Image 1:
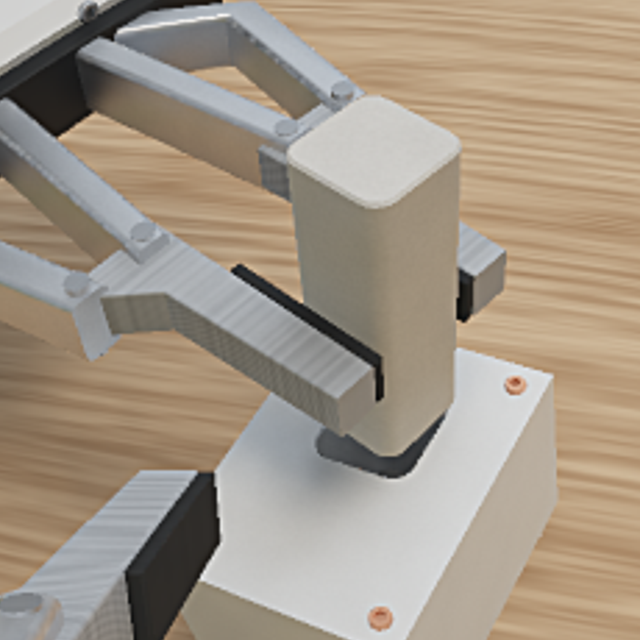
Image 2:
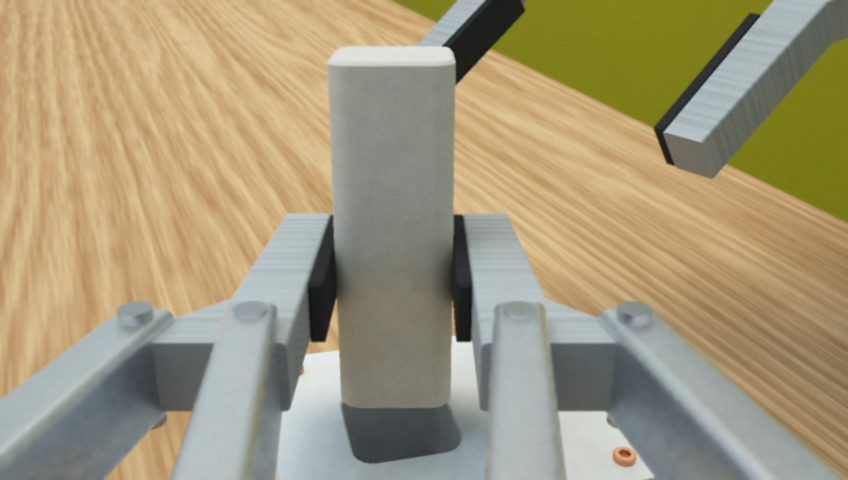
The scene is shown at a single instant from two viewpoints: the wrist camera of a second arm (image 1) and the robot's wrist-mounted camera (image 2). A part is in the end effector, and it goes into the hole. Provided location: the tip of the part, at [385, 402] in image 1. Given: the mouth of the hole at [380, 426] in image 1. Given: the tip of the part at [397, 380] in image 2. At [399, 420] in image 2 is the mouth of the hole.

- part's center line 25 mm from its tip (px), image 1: [380, 311]
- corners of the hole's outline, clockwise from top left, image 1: [359, 374], [452, 402], [403, 482], [308, 450]
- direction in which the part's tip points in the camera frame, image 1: [-0.05, 0.53, 0.84]
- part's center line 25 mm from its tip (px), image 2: [395, 258]
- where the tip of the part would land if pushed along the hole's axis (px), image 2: [396, 413]
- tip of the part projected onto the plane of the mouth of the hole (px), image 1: [391, 429]

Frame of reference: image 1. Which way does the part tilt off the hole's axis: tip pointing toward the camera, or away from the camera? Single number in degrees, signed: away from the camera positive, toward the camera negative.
+4.7

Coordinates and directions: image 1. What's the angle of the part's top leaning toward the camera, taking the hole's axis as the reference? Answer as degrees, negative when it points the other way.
+4.7

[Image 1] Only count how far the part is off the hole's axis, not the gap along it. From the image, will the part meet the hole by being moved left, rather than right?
Yes

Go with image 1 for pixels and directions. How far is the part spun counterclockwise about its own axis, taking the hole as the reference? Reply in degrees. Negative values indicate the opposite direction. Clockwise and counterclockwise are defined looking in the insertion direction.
-13.9

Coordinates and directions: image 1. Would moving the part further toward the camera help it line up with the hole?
No

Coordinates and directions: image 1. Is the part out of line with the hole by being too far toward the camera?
Yes

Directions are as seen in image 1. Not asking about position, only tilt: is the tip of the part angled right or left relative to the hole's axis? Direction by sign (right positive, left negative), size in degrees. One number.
-5.1

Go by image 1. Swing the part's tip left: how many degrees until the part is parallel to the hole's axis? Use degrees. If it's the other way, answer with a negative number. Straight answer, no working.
-5.1
